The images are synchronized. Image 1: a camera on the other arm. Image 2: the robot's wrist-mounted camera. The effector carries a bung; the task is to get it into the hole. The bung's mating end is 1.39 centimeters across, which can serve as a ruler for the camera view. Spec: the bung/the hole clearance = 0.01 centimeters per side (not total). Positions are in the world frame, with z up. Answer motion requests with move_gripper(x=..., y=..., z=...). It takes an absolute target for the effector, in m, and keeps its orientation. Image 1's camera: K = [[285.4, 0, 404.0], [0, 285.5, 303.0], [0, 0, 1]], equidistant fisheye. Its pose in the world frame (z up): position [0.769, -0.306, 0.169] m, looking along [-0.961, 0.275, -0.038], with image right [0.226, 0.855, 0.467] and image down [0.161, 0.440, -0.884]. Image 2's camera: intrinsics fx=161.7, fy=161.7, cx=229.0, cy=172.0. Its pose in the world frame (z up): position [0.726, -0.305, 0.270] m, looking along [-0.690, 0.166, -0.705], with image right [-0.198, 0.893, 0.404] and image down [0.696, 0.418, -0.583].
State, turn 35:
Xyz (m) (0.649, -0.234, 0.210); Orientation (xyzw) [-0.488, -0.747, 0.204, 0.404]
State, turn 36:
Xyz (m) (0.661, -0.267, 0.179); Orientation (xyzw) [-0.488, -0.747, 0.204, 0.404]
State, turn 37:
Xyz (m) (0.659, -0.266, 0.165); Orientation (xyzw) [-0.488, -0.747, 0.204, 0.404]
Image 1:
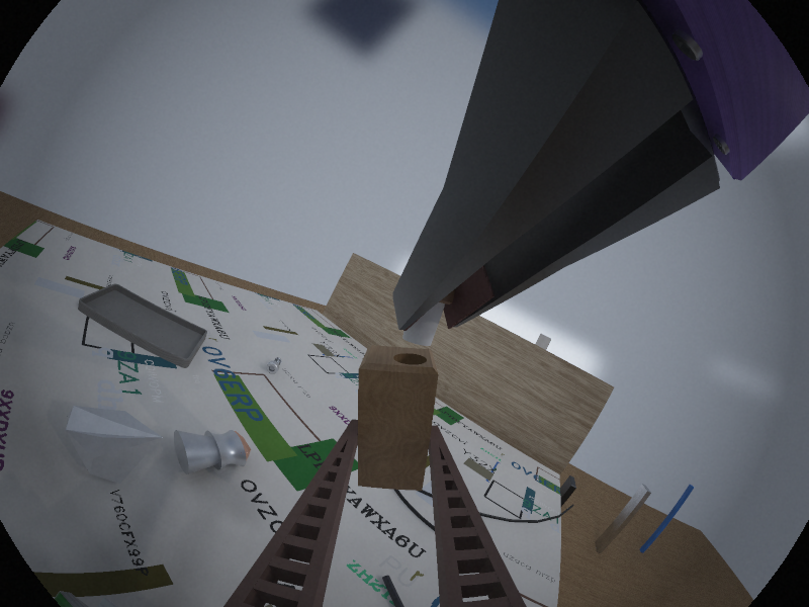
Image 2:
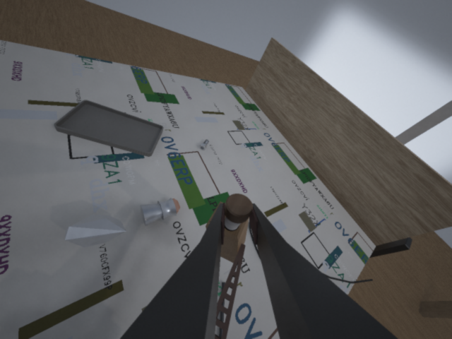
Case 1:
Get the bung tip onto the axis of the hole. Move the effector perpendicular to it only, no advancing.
move_gripper(x=0.655, y=-0.267, z=0.165)

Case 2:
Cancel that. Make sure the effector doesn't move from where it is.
move_gripper(x=0.659, y=-0.266, z=0.165)

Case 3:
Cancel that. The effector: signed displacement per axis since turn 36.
(-0.002, 0.001, -0.014)

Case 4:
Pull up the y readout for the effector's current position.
-0.266
